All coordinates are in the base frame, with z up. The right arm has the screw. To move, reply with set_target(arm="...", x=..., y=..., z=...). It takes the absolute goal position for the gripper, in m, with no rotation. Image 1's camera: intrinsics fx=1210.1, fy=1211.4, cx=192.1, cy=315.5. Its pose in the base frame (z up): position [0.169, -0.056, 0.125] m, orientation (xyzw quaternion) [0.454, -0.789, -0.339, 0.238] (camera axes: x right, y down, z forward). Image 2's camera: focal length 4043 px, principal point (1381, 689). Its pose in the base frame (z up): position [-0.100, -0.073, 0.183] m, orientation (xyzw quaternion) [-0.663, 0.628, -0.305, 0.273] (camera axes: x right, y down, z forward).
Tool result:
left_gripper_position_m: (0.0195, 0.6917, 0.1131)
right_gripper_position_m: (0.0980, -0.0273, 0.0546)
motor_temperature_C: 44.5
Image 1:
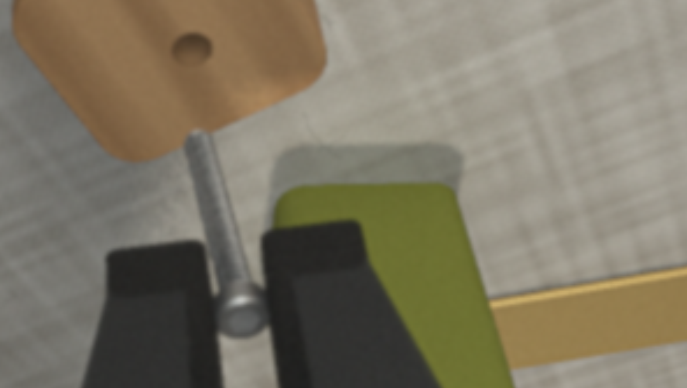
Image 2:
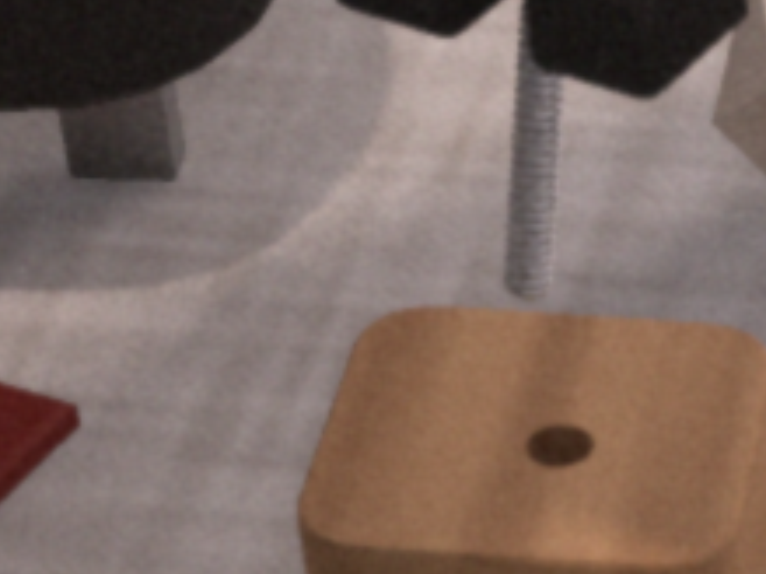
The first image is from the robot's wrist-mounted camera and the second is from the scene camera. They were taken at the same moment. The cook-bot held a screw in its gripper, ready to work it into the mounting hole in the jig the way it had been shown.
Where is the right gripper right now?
(0.0980, -0.0273, 0.0546)

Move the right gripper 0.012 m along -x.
set_target(arm="right", x=0.0860, y=-0.0273, z=0.0546)

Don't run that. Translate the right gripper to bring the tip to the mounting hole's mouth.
set_target(arm="right", x=0.0989, y=-0.0282, z=0.0416)
